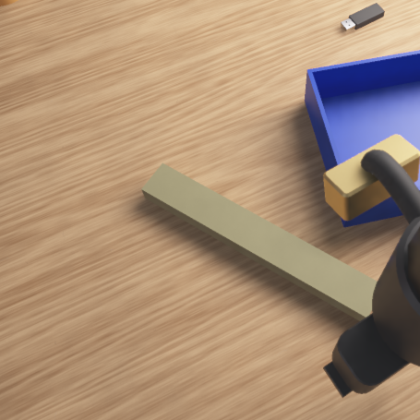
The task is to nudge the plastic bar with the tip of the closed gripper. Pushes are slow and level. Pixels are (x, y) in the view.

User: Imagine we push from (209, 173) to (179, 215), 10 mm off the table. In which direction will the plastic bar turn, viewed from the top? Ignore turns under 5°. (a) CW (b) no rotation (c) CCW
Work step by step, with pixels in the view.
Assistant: In the view, it goes mostly down.
The center of mass is at (258, 239).
The push's line passes left of the center of mass.
Pushing down, left of the center of mass, turns it counterclockwise.
Answer: c
